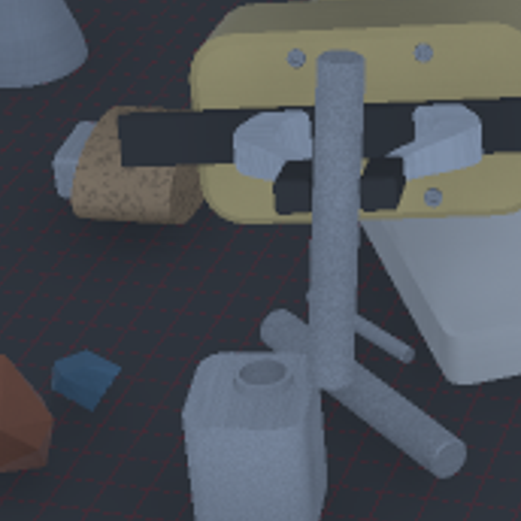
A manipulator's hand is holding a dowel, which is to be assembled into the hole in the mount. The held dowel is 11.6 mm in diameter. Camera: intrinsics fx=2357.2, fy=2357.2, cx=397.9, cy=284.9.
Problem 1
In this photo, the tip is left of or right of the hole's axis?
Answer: right
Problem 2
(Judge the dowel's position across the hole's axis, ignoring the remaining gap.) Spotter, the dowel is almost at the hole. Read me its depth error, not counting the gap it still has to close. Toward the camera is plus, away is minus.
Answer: +11.2 mm
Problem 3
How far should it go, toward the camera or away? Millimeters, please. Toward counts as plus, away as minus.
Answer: -11.2 mm
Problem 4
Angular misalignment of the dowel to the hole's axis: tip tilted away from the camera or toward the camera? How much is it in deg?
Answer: toward, 6°
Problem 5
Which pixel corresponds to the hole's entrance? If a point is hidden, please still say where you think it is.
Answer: (263, 372)
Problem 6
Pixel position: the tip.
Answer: (330, 380)
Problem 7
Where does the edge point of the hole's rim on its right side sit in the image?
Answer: (286, 370)
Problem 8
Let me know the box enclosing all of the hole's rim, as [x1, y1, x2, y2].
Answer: [239, 359, 286, 385]
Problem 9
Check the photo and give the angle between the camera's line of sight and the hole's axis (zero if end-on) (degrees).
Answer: 57°
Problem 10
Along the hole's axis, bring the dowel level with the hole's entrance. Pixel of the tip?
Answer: (330, 390)
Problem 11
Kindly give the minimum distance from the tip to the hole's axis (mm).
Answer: 20.2 mm
